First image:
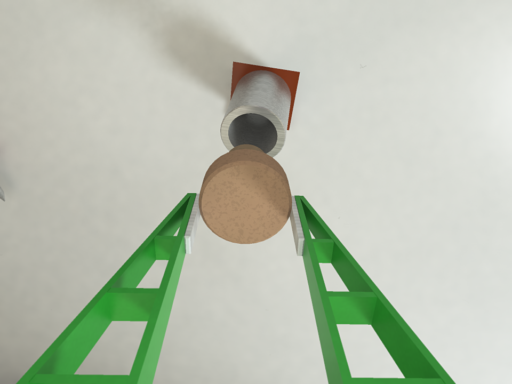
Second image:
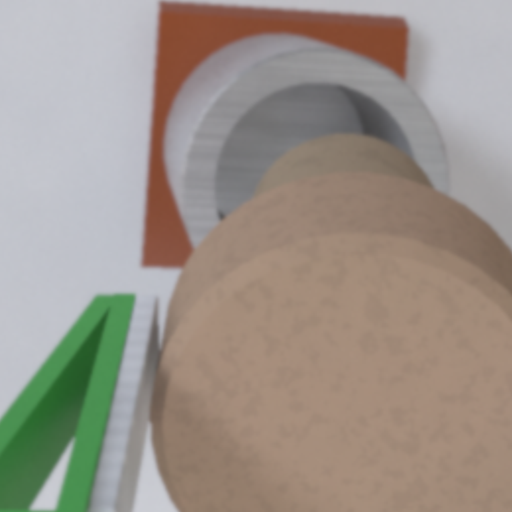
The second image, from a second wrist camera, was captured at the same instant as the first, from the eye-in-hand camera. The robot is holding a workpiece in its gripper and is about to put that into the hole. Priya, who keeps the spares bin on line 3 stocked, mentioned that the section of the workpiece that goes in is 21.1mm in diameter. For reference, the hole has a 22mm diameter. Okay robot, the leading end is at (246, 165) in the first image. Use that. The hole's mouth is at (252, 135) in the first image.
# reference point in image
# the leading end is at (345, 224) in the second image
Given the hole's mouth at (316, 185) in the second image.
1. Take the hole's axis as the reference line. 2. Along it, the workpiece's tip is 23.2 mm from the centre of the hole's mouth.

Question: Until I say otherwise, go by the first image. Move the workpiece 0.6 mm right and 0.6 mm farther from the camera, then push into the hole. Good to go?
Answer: Not yet. That move goes the wrong way. Tilt the workpiece's tail end 5° left and 16° farther from the camera, pivoting on its leading end. Shift the workpiece 0.6 mm left and 0.6 mm farther from the camera. Then push it straight in.
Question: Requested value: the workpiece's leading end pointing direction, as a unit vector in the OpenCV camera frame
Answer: [-0.01, -0.43, 0.91]
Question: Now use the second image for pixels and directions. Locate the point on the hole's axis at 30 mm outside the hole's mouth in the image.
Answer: (365, 232)
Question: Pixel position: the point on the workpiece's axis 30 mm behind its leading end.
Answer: (354, 396)
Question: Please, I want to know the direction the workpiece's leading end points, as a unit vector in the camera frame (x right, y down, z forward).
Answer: [0.00, -0.25, 0.97]
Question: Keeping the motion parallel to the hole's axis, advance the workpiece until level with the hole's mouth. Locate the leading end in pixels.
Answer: (310, 189)
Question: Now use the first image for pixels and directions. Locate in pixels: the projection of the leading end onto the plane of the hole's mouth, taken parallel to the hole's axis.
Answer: (254, 134)
